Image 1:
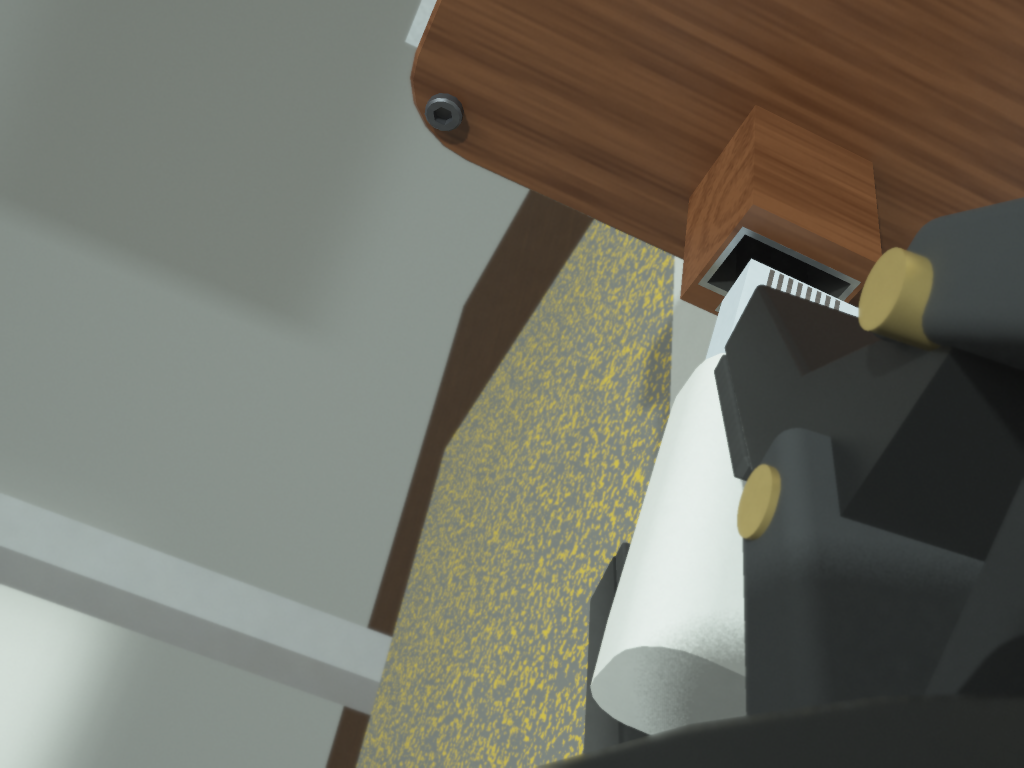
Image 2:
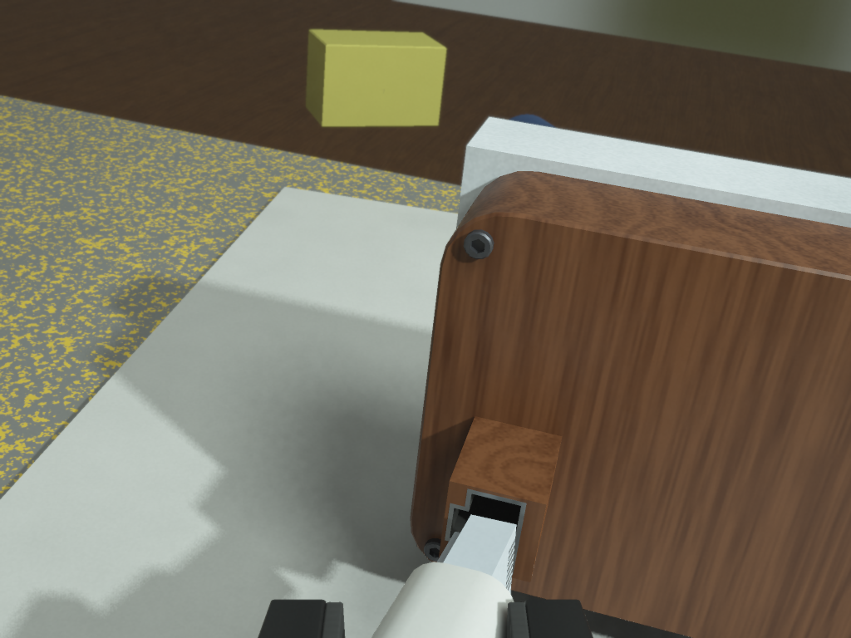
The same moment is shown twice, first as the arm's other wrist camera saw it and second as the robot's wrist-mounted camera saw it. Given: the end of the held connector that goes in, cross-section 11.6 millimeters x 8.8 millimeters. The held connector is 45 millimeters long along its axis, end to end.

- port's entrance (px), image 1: [778, 283]
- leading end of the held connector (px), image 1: [789, 303]
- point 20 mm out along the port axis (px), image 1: [778, 428]
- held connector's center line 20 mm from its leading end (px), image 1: [755, 455]
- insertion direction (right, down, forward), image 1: [0.16, -0.71, 0.68]
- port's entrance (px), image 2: [490, 532]
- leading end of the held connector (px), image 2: [491, 554]
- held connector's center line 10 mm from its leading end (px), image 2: [471, 593]
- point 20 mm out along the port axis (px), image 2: [460, 632]
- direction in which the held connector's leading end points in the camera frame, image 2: [0.33, -0.30, 0.90]
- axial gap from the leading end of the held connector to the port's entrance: 3.6 mm
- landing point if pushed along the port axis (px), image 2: [495, 538]
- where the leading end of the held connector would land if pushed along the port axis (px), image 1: [789, 280]
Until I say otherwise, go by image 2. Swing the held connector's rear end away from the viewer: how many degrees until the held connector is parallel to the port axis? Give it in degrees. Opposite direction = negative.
+7
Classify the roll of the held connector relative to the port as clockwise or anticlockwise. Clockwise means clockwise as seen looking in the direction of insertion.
anticlockwise
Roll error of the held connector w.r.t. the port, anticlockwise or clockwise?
anticlockwise
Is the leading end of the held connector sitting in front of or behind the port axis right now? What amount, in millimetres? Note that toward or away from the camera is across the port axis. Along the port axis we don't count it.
0.7 mm behind
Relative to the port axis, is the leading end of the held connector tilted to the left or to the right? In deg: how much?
6° right
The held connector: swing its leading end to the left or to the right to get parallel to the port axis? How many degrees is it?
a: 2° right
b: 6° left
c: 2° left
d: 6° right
b
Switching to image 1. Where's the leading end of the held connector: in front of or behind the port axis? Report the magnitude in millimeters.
0.4 mm in front
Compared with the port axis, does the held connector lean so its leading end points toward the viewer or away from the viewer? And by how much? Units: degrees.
1° toward
